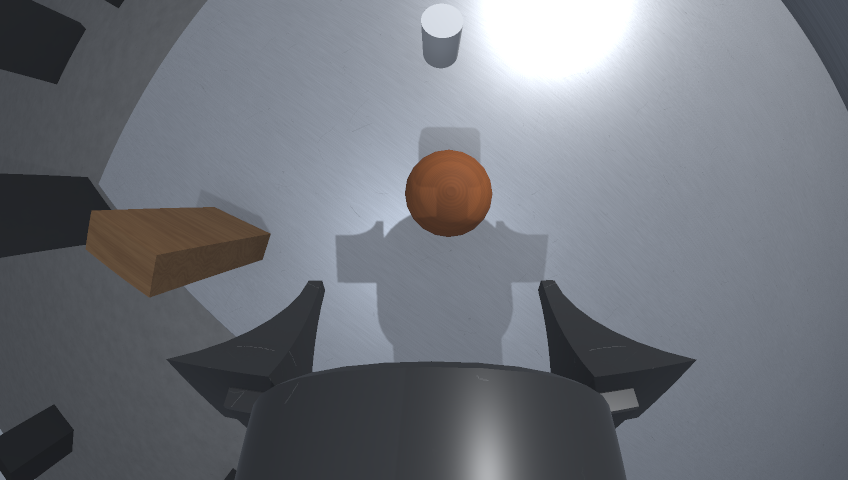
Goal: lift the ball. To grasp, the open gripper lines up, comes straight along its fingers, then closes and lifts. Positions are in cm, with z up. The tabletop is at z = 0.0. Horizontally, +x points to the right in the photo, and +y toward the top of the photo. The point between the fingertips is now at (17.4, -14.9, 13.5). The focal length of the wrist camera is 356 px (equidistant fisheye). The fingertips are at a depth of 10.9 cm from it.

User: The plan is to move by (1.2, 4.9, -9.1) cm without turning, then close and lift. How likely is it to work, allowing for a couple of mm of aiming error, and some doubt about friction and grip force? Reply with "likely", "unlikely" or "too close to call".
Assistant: unlikely

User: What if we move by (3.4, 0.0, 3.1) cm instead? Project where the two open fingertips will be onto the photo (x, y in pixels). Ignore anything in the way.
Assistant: (429, 317) and (684, 303)

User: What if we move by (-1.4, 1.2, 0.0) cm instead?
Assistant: (282, 247) and (498, 247)
